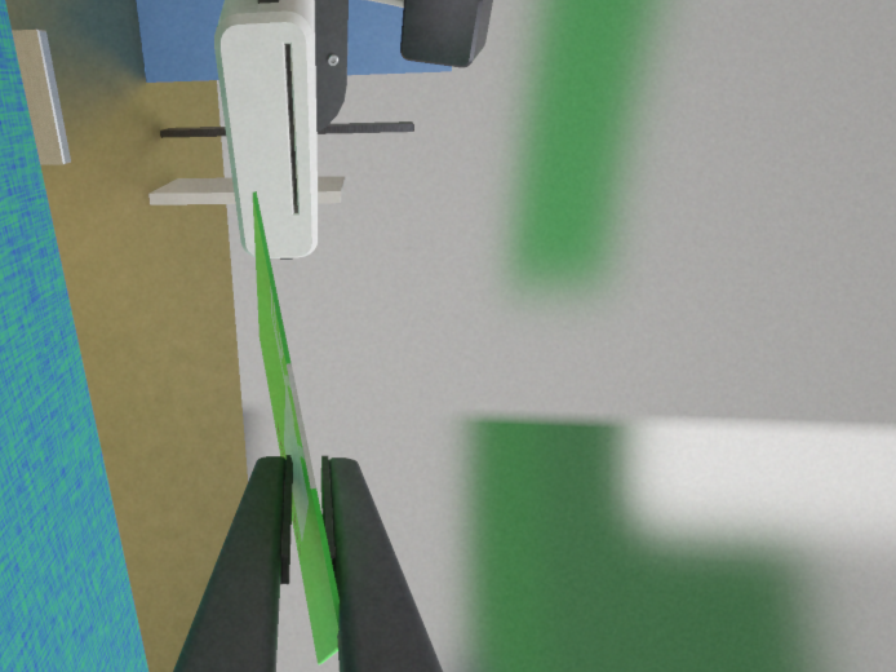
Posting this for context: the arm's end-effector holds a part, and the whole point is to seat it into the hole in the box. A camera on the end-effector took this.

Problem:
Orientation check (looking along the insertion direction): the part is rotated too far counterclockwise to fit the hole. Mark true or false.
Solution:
False
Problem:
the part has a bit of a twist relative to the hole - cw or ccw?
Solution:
cw
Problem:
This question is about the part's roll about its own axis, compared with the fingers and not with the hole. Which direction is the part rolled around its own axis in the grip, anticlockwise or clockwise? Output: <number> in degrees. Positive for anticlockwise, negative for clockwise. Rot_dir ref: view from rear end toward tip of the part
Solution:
-1.4
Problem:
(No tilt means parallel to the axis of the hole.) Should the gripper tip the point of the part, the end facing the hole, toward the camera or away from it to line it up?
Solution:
Away from it
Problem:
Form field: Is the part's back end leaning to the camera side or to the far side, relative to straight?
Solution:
The back end leans 13.4° to the far side.
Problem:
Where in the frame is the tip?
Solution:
(258, 275)
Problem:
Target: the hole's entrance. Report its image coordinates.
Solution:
(291, 138)
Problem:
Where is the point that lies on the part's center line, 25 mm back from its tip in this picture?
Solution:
(274, 364)
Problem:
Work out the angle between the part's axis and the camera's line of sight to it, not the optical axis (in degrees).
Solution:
52.0
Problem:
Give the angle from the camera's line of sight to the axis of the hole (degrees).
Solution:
25.8
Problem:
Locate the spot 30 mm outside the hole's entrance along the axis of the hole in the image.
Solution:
(289, 187)
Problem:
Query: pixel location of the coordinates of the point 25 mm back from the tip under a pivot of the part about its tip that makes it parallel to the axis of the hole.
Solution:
(251, 348)
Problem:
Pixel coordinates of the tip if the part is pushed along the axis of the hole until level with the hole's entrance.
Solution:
(271, 134)
